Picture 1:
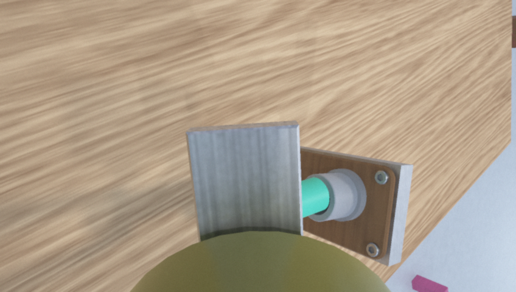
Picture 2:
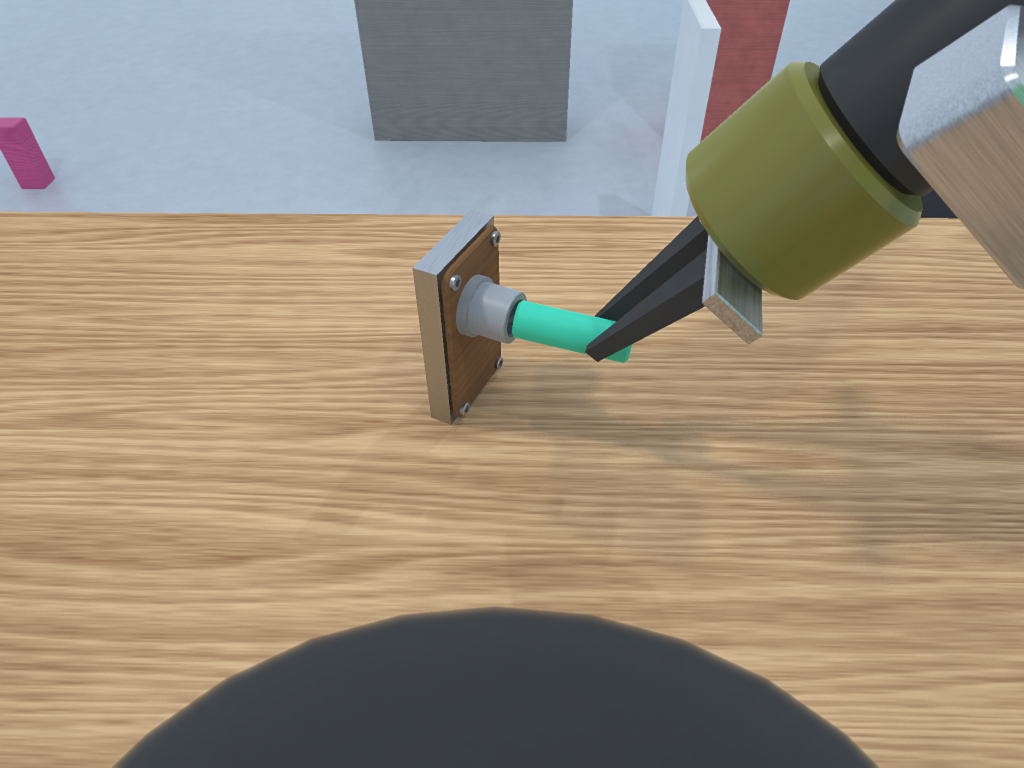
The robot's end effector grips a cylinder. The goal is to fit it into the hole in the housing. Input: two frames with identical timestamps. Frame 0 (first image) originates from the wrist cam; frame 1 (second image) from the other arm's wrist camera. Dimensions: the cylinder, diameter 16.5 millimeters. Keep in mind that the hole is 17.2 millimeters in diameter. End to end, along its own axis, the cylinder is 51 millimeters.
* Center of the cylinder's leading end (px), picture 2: (516, 318)
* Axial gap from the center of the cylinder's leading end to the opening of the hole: 1.7 mm
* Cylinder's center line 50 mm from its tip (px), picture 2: (630, 344)
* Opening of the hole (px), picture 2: (515, 318)
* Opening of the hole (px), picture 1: (316, 197)
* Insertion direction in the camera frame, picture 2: [-0.90, -0.30, 0.32]
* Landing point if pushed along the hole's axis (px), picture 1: (321, 192)
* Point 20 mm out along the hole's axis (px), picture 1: (287, 201)
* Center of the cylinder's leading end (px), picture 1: (319, 193)
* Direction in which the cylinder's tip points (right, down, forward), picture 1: [0.83, -0.19, 0.52]
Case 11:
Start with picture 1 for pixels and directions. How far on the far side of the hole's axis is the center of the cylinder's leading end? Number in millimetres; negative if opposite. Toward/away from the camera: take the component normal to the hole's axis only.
-3.8
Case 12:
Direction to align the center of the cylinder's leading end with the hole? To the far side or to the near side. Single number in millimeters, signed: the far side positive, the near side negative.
3.8
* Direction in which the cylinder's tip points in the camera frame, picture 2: [-0.97, -0.23, 0.11]
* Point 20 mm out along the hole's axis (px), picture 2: (557, 331)
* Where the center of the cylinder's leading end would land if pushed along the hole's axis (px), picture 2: (512, 317)
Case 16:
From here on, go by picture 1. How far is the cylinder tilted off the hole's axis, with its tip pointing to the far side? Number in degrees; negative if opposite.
-9
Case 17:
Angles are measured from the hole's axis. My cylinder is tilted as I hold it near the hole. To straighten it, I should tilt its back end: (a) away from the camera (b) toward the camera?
b
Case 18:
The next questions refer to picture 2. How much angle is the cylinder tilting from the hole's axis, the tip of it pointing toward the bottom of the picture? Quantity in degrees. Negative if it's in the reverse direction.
4
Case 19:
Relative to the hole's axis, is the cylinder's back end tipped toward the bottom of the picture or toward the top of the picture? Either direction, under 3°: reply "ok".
Up
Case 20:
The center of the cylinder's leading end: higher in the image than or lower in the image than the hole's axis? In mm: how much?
Higher, 0.1 mm
